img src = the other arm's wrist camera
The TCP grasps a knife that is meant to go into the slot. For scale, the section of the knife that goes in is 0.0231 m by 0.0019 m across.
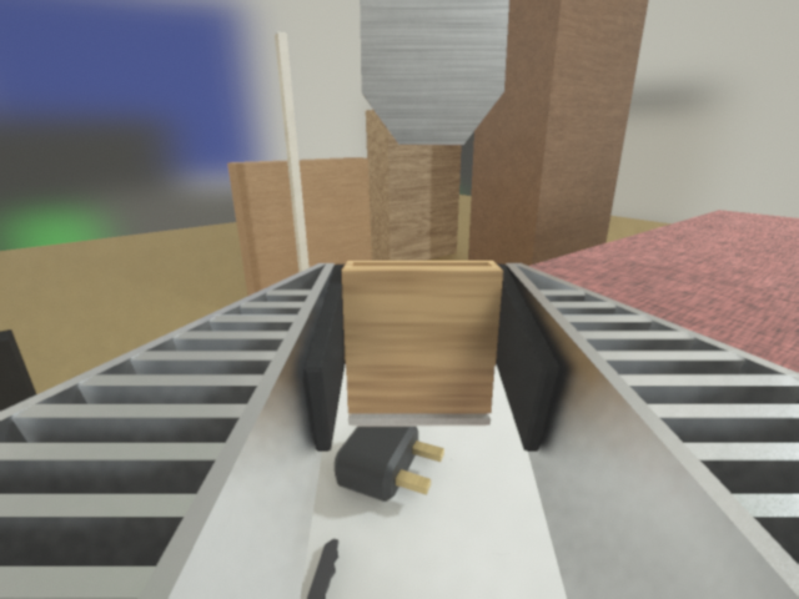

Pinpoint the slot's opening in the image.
(421, 264)
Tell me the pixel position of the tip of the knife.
(431, 144)
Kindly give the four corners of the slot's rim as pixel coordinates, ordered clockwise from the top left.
(353, 261), (488, 261), (492, 266), (351, 266)
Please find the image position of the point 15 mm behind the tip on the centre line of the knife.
(433, 45)
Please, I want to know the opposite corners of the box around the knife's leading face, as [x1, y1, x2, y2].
[399, 144, 463, 144]
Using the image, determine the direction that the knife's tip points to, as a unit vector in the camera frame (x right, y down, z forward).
[0.00, 0.97, 0.22]
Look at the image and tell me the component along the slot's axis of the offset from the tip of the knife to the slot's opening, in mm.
20 mm
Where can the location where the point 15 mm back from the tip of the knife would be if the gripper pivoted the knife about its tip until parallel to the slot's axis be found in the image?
(433, 43)
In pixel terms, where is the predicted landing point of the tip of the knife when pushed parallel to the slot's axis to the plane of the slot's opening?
(428, 262)
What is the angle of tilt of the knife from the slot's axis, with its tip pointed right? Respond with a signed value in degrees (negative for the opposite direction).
0
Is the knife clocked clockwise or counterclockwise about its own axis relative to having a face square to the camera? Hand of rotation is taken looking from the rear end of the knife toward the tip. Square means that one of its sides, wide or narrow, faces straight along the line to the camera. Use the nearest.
Counterclockwise
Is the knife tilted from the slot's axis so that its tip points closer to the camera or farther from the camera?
Closer
